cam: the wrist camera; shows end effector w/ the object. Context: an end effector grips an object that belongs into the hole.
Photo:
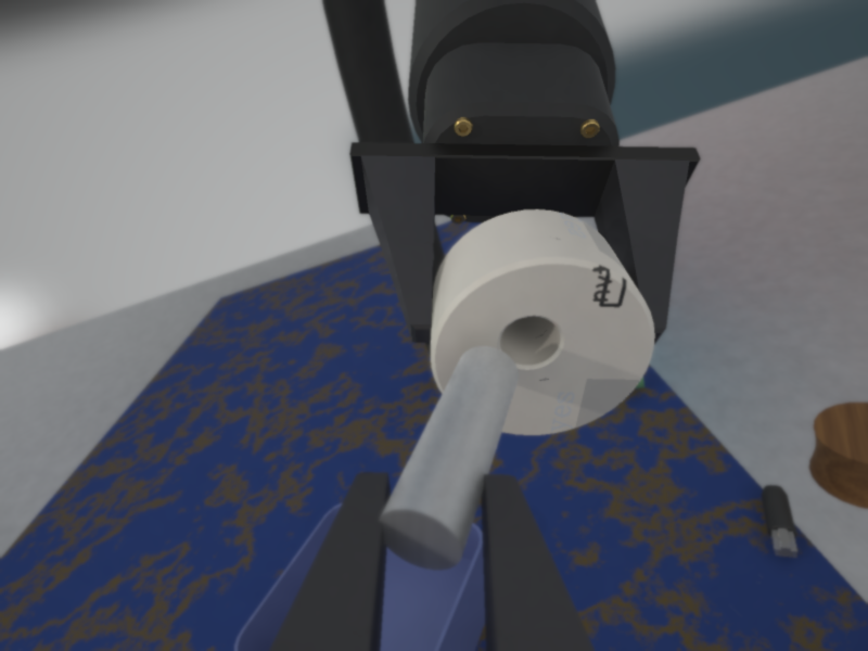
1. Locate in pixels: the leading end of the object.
(488, 371)

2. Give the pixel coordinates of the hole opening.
(530, 343)

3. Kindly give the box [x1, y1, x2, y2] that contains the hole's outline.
[500, 318, 561, 367]

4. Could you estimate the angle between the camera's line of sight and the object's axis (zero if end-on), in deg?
38 deg

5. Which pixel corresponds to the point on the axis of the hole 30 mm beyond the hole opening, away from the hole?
(556, 449)

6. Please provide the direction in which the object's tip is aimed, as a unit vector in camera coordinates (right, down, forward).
[0.32, -0.52, 0.80]

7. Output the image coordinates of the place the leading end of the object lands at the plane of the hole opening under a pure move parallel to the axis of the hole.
(485, 352)

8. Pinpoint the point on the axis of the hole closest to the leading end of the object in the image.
(535, 363)

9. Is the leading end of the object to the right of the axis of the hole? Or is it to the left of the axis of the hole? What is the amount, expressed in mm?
Left, 9.8 mm

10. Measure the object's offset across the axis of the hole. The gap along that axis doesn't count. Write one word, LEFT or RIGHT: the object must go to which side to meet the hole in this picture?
RIGHT

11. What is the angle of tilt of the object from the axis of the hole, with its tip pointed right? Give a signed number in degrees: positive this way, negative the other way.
17

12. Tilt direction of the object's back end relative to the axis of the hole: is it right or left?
Left

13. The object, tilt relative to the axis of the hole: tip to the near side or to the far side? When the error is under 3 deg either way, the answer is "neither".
Far side

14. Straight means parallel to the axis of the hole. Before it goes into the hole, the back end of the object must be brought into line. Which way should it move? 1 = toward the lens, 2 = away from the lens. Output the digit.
2
